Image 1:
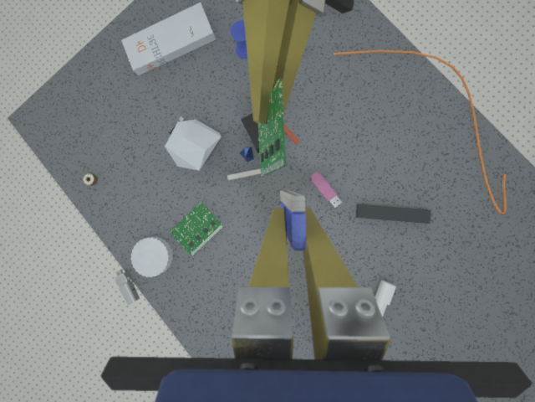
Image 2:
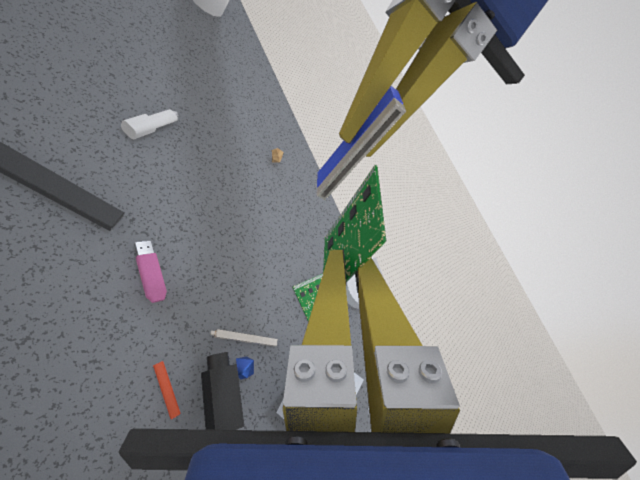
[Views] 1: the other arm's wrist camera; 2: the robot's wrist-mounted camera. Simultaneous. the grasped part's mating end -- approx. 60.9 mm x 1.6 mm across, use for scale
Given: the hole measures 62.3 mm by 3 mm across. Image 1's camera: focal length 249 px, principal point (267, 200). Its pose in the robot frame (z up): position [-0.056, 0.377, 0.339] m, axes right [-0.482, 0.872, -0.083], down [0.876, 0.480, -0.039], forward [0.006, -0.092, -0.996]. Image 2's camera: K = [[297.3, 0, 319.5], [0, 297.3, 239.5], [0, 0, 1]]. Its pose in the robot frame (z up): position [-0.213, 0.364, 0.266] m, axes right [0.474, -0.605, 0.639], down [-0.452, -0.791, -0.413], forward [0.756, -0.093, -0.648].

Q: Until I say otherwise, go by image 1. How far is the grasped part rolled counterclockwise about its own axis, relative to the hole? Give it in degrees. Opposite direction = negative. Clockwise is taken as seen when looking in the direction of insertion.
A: 11.8
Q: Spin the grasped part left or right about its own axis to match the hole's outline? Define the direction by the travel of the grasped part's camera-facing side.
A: left
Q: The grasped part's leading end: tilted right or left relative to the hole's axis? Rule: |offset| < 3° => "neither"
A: neither
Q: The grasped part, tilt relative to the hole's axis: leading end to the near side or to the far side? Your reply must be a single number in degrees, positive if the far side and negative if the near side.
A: -4.0
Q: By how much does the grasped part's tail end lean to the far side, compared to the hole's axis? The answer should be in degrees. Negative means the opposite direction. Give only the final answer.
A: 4.0
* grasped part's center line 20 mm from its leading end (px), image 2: (348, 233)
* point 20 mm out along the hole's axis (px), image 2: (358, 181)
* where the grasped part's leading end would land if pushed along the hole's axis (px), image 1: (272, 191)
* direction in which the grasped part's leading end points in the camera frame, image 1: [0.06, 1.00, 0.01]
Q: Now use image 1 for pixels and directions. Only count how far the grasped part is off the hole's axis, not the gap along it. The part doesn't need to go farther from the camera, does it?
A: No, it doesn't.
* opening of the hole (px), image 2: (356, 158)
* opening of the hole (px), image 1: (289, 192)
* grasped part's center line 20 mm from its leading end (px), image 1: (269, 141)
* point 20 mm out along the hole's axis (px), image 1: (288, 157)
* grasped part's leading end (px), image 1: (271, 172)
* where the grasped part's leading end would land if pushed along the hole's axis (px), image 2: (346, 191)
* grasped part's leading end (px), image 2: (347, 206)
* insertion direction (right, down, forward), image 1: [0.04, 1.00, 0.08]
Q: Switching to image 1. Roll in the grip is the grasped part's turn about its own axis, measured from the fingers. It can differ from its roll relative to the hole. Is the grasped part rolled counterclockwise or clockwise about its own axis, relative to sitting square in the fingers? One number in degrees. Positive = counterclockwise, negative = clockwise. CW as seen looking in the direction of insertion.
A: -24.1
